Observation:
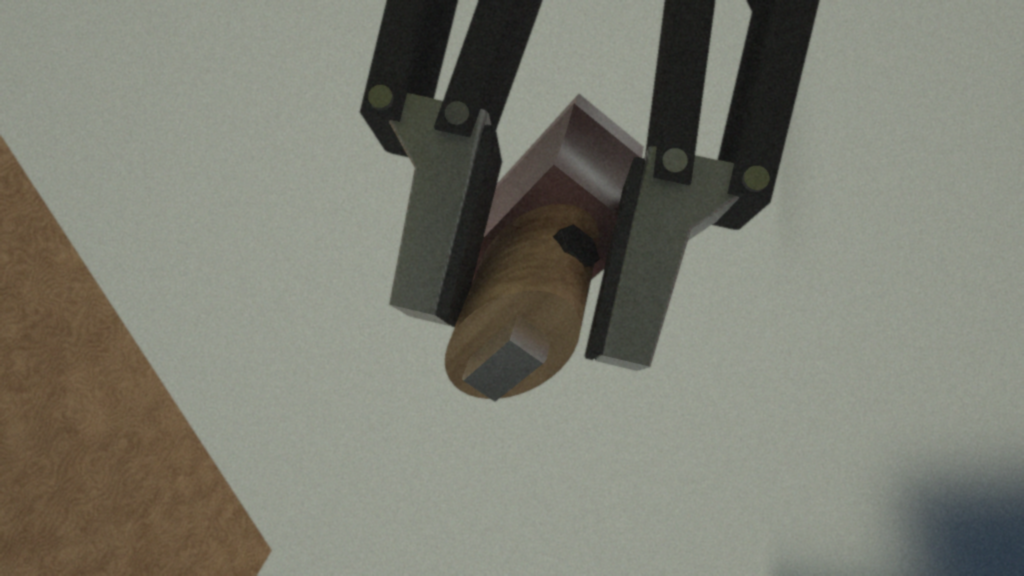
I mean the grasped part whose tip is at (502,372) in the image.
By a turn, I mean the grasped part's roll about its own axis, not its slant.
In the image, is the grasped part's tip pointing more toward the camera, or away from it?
Toward
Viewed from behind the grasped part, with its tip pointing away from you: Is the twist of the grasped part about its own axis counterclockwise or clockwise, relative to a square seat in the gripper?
Counterclockwise
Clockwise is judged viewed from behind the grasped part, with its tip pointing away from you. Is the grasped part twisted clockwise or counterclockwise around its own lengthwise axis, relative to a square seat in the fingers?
Counterclockwise
